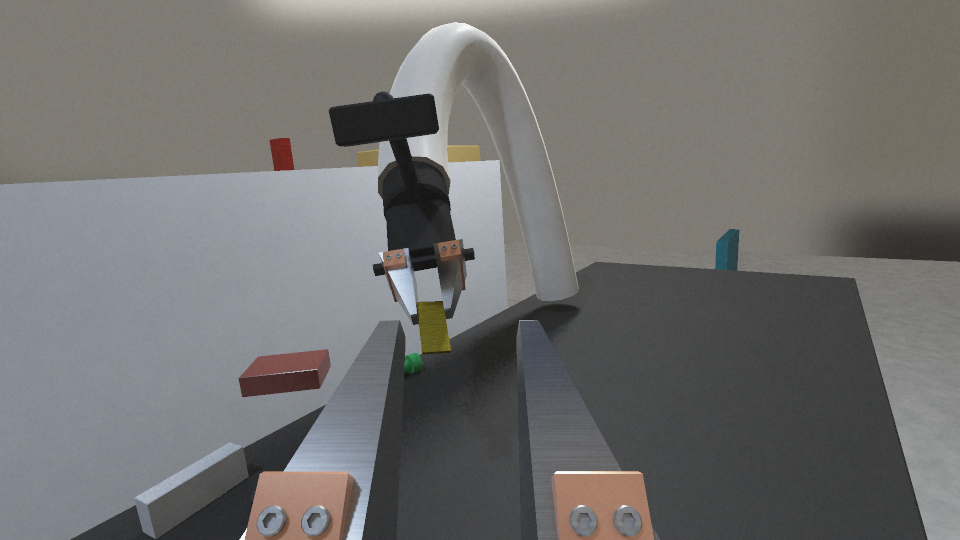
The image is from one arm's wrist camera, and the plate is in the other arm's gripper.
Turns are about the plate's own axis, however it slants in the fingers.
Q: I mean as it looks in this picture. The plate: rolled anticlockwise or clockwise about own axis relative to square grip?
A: Clockwise

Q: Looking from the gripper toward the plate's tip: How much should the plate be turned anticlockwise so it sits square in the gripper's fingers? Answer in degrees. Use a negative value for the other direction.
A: -12
